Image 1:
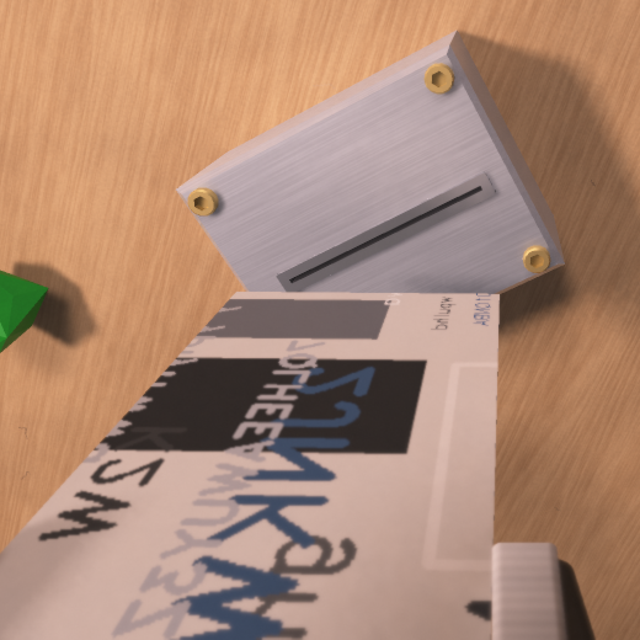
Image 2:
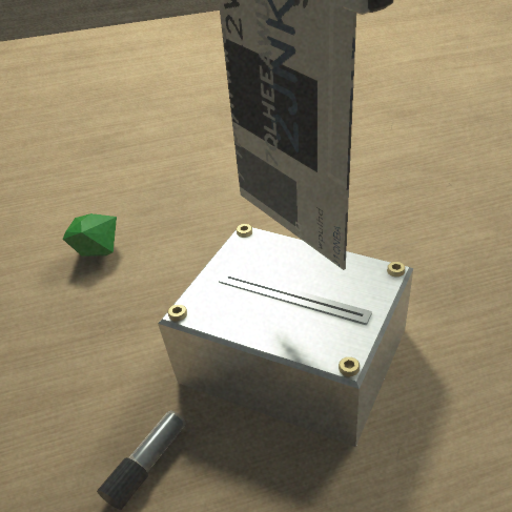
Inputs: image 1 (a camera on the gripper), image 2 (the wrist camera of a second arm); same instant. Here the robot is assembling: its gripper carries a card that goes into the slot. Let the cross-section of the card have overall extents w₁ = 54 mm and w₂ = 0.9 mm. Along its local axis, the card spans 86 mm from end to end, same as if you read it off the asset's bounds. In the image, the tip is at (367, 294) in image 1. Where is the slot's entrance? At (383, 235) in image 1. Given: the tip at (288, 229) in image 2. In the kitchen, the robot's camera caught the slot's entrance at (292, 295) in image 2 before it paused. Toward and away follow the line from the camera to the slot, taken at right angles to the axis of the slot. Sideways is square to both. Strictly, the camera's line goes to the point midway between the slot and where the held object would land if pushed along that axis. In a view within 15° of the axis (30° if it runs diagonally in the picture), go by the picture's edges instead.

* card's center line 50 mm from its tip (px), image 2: (281, 70)

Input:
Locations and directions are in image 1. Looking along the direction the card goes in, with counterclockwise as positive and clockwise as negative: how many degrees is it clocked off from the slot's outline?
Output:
-27°
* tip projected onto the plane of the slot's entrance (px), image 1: (388, 237)
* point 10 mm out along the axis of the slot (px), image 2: (290, 275)
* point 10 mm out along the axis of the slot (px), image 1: (377, 251)

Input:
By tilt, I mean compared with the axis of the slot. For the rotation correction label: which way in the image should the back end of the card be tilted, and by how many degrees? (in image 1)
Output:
Right, 2°

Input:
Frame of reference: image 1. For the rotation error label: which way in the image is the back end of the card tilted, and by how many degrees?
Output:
Left, 2°

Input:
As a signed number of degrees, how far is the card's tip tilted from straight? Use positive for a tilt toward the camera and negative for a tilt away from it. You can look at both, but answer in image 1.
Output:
-2°
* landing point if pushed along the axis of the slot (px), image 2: (293, 297)

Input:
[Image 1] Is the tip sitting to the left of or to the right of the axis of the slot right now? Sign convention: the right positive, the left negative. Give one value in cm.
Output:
0.13

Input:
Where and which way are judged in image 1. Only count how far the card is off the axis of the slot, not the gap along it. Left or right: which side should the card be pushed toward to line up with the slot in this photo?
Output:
left
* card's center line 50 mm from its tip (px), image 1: (297, 446)

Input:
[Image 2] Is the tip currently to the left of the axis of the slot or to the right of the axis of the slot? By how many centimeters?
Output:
right, 0.03 cm
